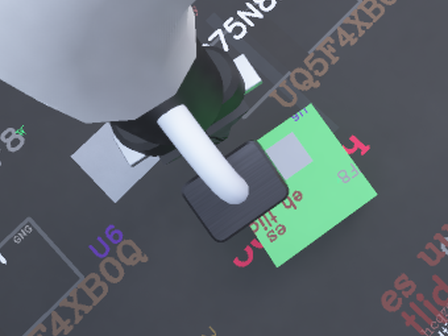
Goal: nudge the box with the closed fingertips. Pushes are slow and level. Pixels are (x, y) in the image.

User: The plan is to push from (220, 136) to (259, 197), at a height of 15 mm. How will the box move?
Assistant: It slides, and turns counterclockwise by about 20° (seen from above).
